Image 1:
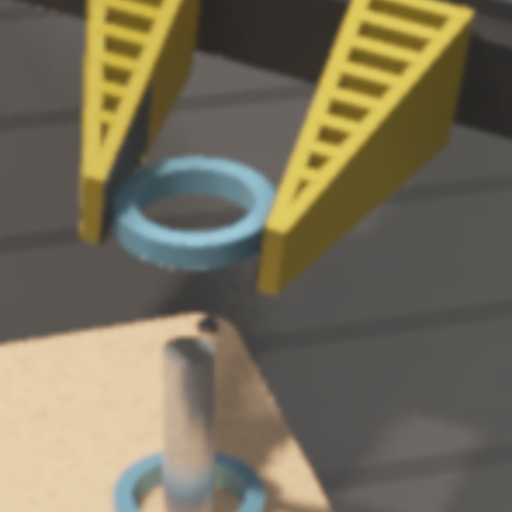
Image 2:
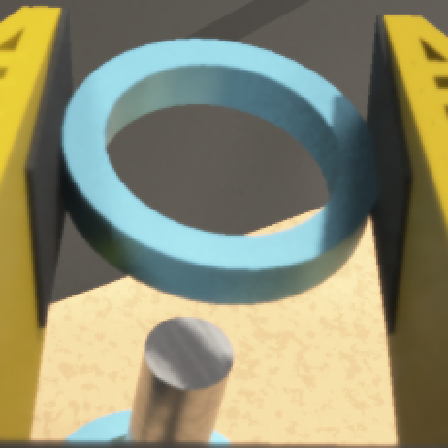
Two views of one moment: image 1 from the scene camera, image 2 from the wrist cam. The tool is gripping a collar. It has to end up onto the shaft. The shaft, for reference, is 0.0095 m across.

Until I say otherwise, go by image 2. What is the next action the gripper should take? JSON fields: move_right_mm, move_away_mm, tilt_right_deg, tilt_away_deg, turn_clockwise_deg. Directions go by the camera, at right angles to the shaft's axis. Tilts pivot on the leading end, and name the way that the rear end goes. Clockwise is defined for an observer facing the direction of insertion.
{"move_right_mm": 1.3, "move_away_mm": 0.6, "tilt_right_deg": 0, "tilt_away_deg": 0, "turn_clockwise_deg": 0}
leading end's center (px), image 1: (195, 225)
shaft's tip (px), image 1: (187, 349)
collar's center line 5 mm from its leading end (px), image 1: (195, 201)
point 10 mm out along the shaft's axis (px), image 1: (187, 303)
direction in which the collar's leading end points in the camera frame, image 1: [-0.02, 0.78, 0.62]
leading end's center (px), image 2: (215, 184)
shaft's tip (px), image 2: (189, 352)
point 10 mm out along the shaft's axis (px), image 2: (203, 292)
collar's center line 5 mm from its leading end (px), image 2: (224, 146)
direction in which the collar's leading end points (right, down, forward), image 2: [-0.18, 0.67, 0.72]
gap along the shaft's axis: 26.0 mm
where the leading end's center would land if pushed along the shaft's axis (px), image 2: (175, 353)
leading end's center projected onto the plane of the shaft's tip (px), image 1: (196, 349)
